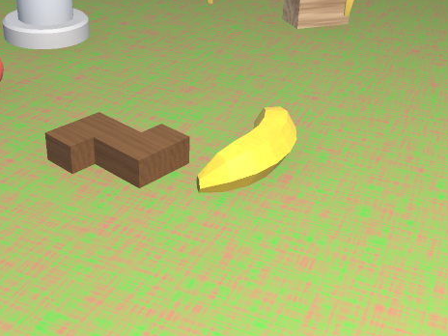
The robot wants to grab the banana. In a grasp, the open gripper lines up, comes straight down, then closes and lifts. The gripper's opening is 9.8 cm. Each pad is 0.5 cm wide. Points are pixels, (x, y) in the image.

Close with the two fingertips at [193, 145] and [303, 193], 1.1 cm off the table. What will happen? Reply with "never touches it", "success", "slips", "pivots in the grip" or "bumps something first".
success
